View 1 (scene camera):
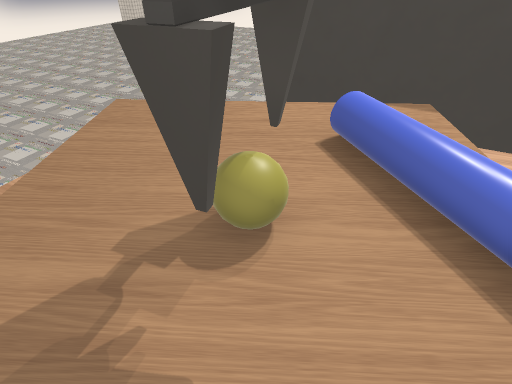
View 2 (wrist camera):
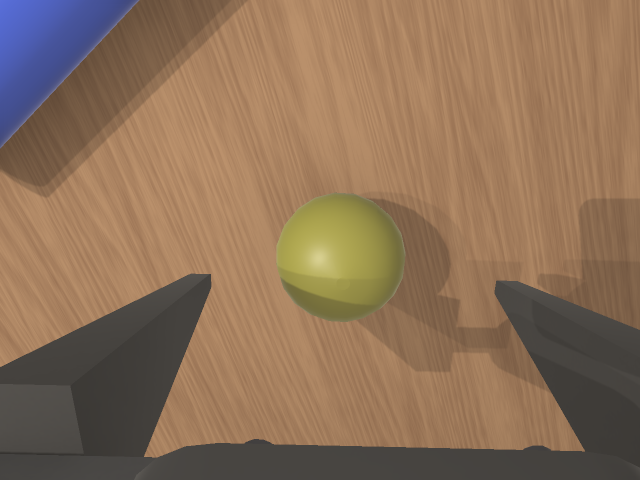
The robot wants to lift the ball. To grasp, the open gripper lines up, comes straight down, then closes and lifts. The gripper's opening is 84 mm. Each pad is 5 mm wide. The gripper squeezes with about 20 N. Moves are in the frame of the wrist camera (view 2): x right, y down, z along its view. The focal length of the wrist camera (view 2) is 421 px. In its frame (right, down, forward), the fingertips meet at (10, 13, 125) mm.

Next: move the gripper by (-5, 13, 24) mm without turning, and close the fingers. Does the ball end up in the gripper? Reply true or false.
false

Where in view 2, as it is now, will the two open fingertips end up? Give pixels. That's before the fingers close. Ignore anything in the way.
(213, 311) and (451, 316)

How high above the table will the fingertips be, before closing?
25 mm
